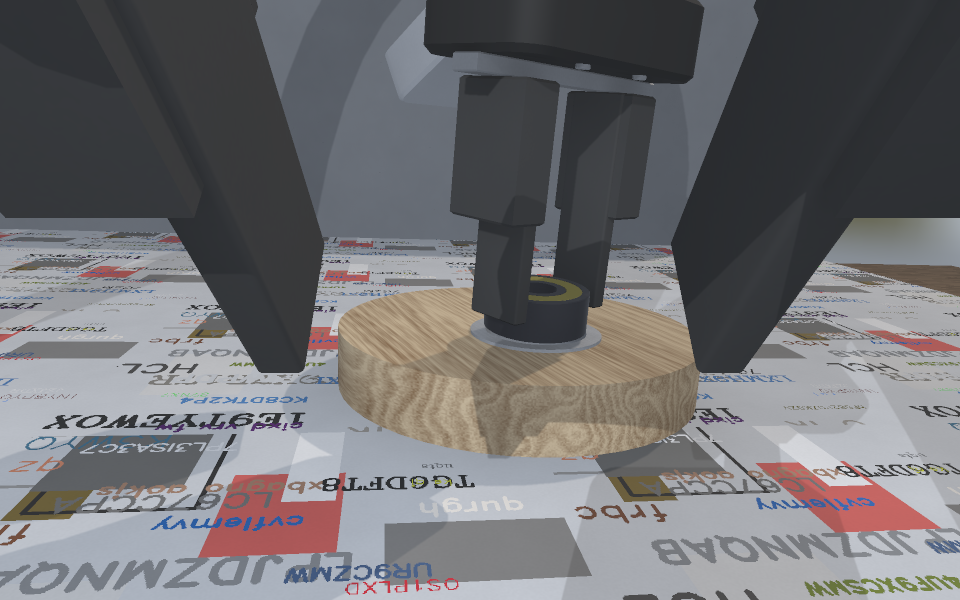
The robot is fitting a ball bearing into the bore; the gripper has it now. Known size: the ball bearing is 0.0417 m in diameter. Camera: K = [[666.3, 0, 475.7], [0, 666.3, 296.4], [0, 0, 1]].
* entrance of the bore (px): (535, 330)
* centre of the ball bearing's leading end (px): (534, 325)
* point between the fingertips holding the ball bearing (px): (539, 308)
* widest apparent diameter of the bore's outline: 101 px
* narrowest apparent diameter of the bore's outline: 26 px
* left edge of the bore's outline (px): (485, 326)
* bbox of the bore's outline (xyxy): [485, 317, 586, 344]
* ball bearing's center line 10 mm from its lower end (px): (536, 301)
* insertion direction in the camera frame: [-0.04, 0.97, 0.22]
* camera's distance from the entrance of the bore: 28.1 cm
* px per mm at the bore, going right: 2.4
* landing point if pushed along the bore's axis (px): (533, 335)

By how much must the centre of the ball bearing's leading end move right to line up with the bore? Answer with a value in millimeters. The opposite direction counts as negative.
1

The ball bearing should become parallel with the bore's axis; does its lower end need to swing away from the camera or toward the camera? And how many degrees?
4.2 degrees toward

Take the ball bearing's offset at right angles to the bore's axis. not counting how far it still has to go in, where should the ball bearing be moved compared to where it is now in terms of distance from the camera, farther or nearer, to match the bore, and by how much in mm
farther, 7 mm

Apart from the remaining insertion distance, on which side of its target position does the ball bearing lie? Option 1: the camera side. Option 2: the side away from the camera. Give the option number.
1
